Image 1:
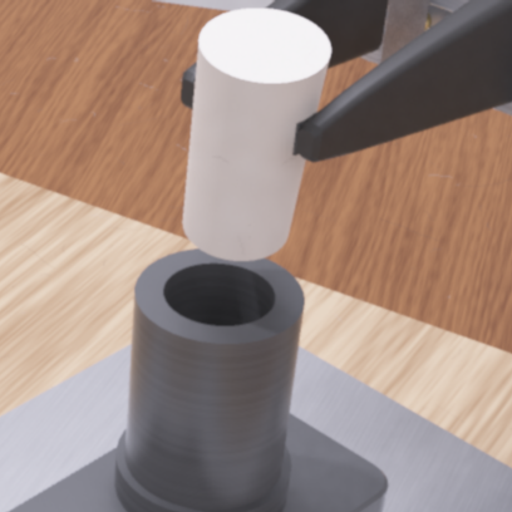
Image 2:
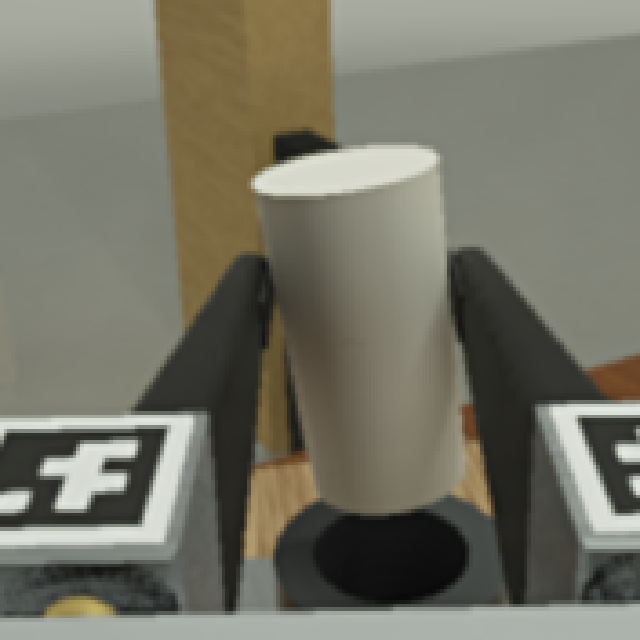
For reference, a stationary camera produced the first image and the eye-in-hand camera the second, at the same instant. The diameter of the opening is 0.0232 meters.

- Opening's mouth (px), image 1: [219, 293]
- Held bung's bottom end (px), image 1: [235, 226]
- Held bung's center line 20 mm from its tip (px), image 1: [248, 148]
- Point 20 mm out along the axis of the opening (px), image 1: [227, 212]
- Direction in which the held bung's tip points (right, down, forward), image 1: [0.02, 0.70, 0.71]
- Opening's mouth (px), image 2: [391, 551]
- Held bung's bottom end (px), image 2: [389, 473]
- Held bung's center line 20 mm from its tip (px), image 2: [370, 341]
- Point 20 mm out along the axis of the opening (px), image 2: [390, 434]
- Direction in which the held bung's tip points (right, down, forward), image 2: [0.14, 0.95, 0.29]
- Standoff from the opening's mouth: 16 mm
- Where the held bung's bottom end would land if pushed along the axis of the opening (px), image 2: [390, 564]
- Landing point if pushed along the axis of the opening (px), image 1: [229, 288]

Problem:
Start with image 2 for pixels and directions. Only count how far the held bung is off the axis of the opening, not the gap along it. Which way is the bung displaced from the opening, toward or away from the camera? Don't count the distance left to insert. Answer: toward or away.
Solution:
toward

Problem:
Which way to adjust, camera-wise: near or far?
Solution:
Far.

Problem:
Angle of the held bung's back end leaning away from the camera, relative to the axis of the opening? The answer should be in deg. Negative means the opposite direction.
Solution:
+5

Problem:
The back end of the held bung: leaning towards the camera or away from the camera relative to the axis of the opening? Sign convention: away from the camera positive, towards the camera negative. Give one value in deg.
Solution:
+5

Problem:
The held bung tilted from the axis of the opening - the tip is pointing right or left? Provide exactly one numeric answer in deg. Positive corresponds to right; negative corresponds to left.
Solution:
+7

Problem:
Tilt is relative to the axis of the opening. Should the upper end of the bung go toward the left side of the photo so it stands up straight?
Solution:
No

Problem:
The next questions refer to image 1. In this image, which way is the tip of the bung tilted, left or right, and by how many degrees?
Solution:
Left, 2 degrees

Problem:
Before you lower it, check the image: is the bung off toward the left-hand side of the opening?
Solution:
No

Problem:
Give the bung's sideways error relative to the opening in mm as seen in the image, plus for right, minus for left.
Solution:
+2 mm

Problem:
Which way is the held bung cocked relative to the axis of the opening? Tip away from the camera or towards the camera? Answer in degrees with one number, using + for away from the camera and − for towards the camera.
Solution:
+8

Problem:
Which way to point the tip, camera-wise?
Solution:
Toward the camera.

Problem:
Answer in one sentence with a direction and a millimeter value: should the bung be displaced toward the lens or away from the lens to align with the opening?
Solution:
It should be displaced 2 mm toward the lens.
